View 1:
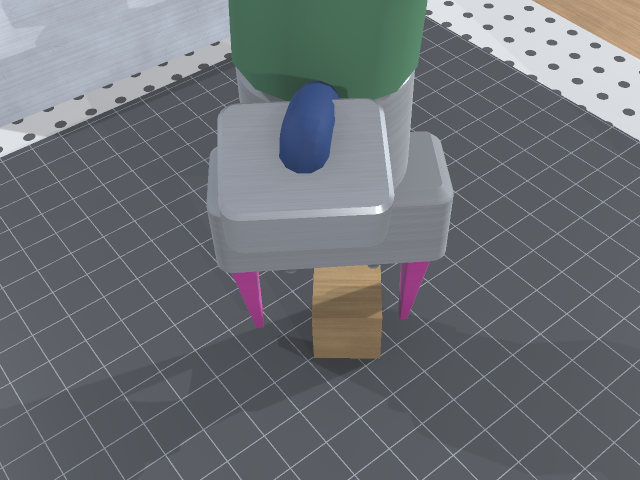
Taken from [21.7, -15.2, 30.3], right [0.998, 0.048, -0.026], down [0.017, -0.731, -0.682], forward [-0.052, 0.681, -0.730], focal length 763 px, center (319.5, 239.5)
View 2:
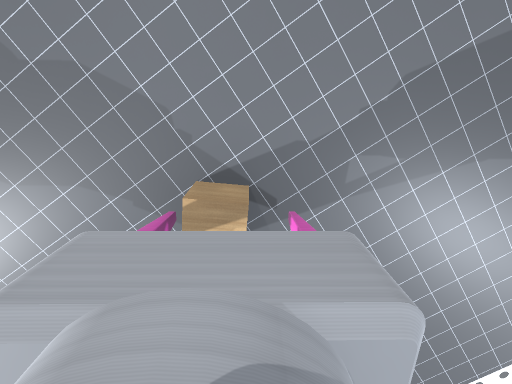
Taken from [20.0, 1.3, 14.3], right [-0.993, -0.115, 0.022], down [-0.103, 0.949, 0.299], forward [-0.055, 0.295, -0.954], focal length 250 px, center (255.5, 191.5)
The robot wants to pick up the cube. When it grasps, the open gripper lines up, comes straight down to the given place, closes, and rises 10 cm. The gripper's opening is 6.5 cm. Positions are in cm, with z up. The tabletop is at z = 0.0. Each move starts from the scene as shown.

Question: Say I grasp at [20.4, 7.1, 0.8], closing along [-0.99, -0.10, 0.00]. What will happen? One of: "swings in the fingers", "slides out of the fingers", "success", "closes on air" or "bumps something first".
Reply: success

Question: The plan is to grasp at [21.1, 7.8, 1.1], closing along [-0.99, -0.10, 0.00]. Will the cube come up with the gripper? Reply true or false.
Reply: true

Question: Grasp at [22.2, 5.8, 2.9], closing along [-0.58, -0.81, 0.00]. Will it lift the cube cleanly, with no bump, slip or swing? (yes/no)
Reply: no

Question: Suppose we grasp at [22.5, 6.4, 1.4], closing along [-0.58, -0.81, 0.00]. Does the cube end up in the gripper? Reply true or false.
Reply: false

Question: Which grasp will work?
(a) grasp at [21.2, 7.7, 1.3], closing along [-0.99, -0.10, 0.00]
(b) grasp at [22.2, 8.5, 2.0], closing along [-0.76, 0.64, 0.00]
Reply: (a)

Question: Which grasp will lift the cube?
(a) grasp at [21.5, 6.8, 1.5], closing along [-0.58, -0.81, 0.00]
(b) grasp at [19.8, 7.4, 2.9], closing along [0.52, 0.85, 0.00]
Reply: (a)
